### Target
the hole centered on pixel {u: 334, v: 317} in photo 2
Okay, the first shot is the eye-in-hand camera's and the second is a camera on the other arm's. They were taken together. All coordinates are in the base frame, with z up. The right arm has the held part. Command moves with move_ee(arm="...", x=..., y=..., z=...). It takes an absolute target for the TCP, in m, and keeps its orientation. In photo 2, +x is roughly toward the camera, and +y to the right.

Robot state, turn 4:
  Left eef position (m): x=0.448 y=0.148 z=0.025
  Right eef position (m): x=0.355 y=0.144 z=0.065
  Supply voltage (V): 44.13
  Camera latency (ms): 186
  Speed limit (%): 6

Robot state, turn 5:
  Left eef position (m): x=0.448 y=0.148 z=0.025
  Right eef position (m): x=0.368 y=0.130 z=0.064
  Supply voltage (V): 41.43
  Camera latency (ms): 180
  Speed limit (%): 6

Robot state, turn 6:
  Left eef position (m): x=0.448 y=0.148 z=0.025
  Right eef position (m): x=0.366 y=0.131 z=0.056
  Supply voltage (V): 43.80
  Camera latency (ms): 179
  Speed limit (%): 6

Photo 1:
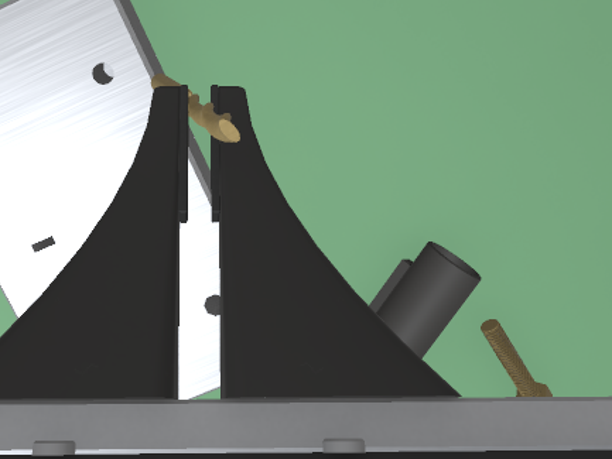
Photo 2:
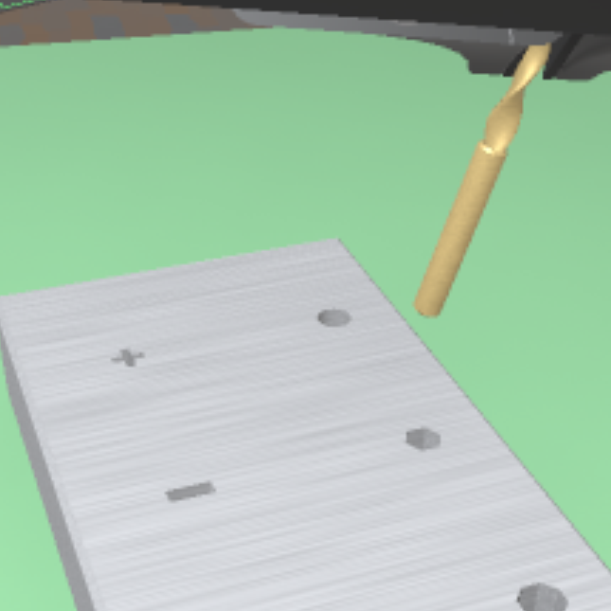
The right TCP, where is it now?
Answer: x=0.366 y=0.131 z=0.056
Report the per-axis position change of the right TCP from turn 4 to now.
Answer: x=0.011 y=-0.013 z=-0.009
